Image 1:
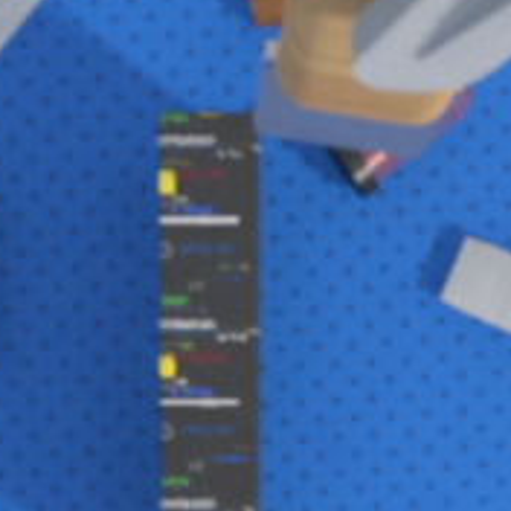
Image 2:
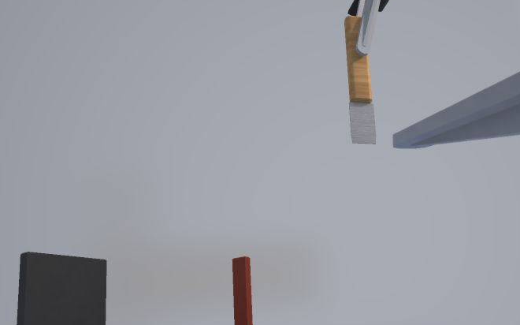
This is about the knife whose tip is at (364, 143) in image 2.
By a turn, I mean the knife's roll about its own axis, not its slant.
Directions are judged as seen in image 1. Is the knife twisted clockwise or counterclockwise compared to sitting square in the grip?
clockwise
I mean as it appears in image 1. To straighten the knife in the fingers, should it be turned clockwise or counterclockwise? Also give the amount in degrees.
counterclockwise, 10 deg
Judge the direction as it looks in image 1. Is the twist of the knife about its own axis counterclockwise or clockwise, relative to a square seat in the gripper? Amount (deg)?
clockwise, 10 deg
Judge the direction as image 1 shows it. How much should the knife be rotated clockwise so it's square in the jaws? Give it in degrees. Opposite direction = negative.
-10
